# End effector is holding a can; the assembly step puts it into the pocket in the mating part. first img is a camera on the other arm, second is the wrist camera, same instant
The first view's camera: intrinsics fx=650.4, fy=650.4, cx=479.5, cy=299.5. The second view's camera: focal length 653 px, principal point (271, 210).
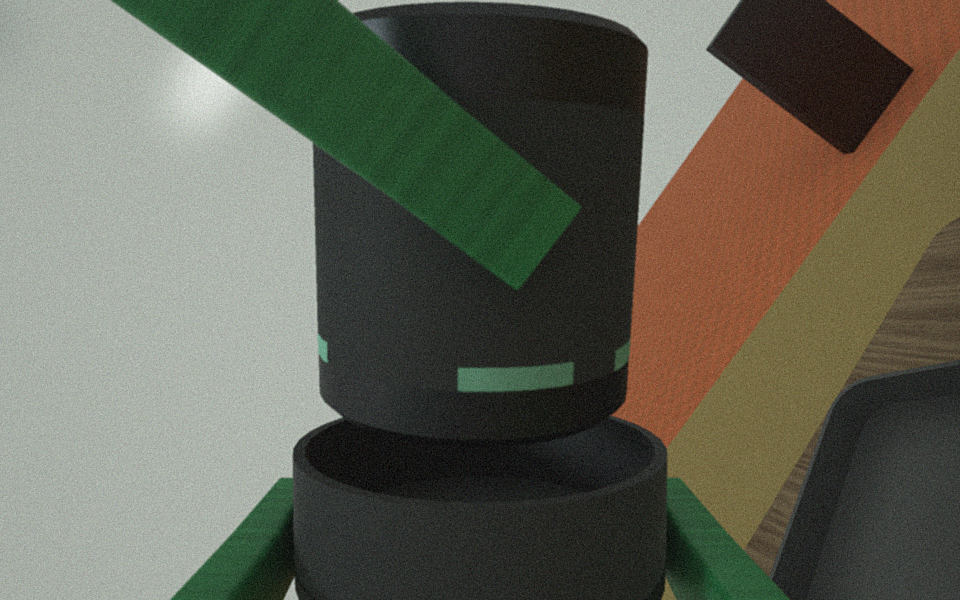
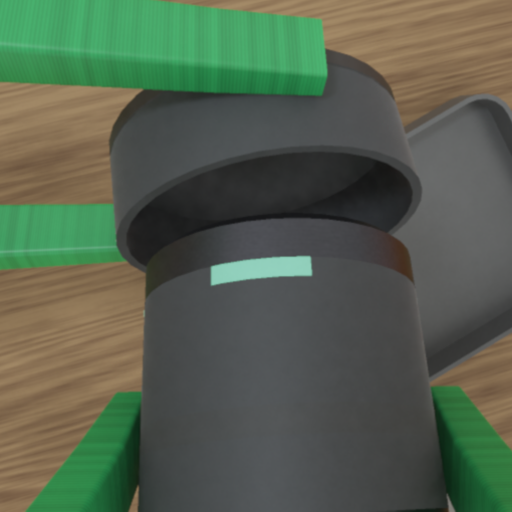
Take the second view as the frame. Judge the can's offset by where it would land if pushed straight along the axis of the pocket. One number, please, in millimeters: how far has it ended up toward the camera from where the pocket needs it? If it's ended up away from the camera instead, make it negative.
+1.3 mm

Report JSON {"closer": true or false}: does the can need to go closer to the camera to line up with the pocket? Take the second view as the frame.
{"closer": false}

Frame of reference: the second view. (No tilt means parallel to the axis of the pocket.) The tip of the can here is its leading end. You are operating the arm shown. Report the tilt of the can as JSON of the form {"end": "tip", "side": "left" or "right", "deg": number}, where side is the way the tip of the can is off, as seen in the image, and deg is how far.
{"end": "tip", "side": "right", "deg": 7}
